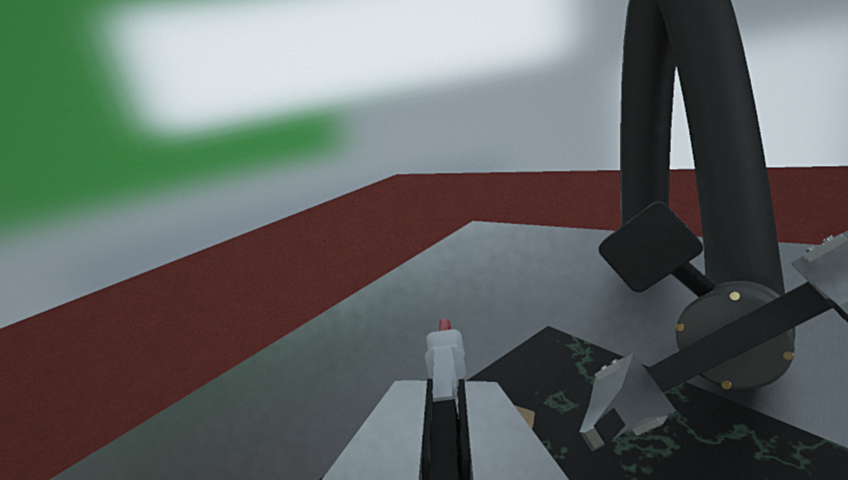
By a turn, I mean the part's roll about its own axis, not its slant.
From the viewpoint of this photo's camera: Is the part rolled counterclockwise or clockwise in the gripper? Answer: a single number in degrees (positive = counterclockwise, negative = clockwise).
9
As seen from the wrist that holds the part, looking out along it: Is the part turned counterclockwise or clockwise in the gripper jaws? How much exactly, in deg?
Counterclockwise, 9°
